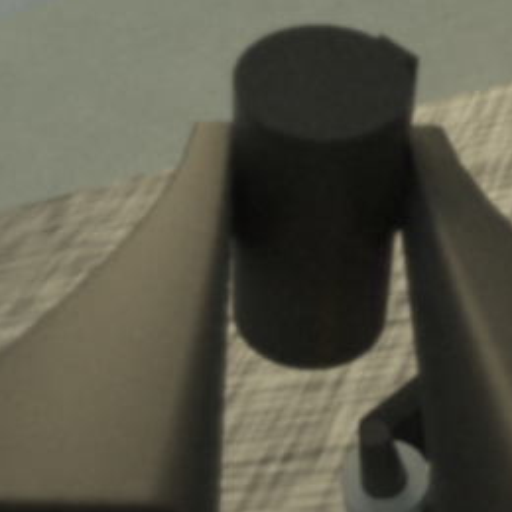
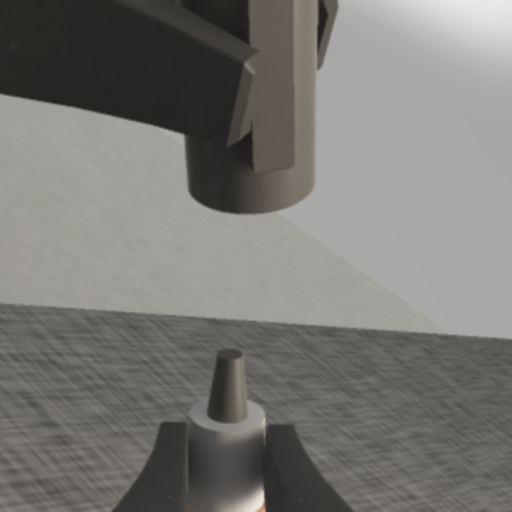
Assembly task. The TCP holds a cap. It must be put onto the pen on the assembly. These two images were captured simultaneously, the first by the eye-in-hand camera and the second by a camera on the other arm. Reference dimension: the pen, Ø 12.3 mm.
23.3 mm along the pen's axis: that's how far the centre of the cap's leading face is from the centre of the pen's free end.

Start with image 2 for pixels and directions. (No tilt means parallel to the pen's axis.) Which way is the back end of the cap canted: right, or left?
It's canted left.

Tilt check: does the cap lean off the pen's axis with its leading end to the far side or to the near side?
Far side

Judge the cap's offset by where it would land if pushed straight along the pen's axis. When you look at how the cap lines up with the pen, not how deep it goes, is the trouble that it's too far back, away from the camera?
Yes

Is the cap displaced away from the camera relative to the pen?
Yes

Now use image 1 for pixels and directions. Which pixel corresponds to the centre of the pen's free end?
[373, 432]

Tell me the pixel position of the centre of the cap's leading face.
[309, 310]

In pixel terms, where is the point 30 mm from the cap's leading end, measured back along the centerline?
[320, 103]

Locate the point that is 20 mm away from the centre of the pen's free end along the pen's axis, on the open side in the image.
[348, 326]

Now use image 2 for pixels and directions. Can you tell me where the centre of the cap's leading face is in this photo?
[251, 184]

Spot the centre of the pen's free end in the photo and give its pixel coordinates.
[230, 354]

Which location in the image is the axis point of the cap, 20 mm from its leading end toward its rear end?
[246, 32]

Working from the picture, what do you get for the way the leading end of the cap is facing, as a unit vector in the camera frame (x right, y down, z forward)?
[0.07, 0.77, 0.63]

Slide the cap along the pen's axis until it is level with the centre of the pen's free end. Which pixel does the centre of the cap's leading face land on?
[243, 344]

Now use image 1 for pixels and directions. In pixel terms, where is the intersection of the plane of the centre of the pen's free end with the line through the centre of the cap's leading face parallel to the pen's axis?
[341, 435]
